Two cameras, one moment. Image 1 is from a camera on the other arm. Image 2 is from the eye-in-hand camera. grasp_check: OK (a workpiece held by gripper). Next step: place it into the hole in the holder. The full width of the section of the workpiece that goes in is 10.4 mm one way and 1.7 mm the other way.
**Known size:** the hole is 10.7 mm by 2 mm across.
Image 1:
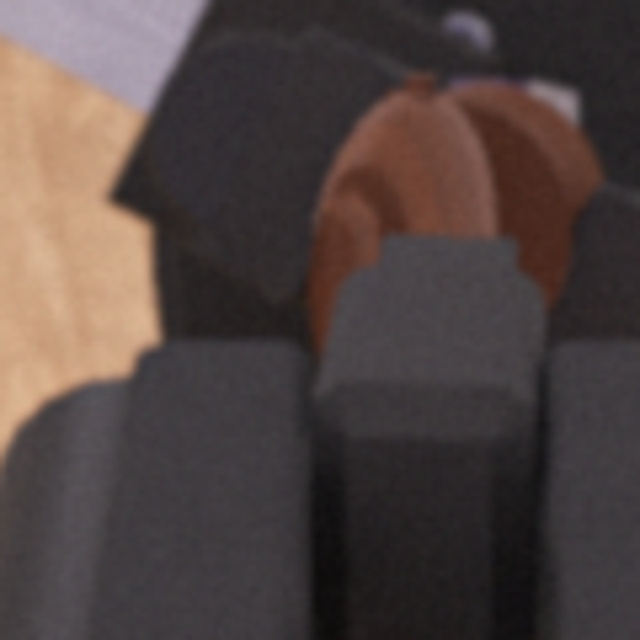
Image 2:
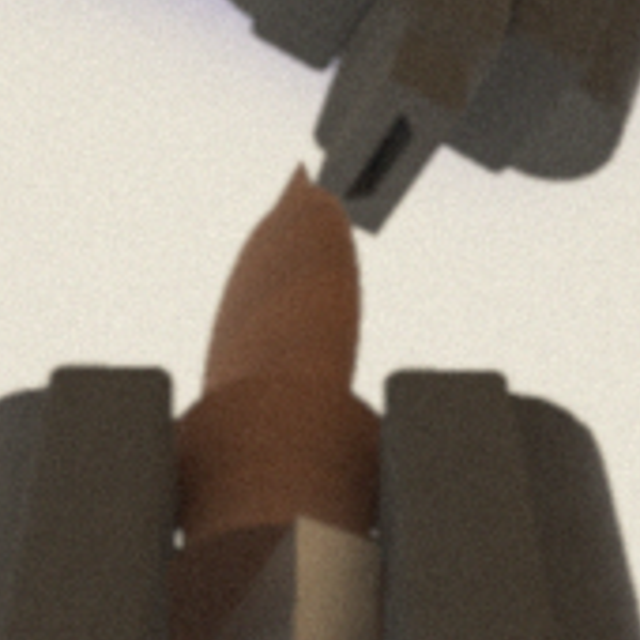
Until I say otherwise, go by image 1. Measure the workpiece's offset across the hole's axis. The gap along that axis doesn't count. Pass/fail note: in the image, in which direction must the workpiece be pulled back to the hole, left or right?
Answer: Right
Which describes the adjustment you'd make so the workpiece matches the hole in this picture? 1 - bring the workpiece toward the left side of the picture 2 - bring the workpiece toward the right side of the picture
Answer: 2
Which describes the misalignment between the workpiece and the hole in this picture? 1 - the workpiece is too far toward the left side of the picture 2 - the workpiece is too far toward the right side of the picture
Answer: 1
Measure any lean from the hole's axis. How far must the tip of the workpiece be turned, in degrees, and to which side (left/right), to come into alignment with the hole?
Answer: 10 degrees, right
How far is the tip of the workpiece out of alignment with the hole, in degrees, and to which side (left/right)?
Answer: 10 degrees, left
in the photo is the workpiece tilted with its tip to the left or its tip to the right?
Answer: left
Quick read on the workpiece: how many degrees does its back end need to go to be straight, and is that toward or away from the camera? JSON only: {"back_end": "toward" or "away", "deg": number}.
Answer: {"back_end": "toward", "deg": 11}
